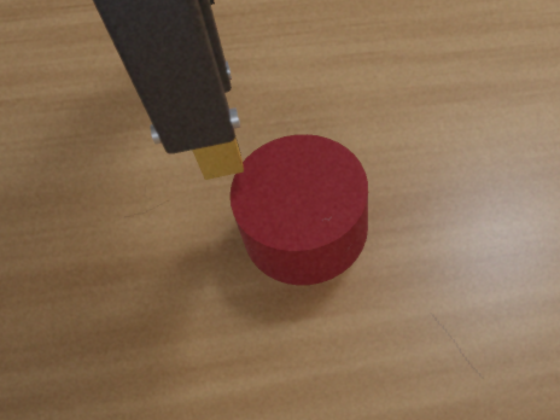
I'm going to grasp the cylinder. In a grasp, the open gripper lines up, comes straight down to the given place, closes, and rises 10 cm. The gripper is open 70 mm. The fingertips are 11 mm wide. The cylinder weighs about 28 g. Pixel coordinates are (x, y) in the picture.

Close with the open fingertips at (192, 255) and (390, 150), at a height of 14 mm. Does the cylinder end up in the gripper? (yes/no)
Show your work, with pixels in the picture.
Way in: clear.
The fingers overlap it by 9 mm from their tips.
Width at the pads: 40 mm
Once gripped, the pads press on it head-on.
Weight: about 28 g
Center of mass: (302, 208), 2 mm horizontally from the middle of where it's gripped
The pads can hold that.
Answer: yes
